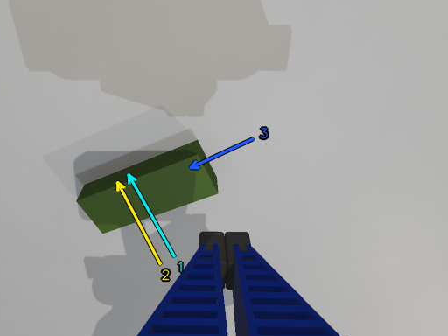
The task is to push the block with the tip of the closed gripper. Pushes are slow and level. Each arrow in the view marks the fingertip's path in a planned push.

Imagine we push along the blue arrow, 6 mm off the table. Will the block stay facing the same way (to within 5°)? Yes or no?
Yes
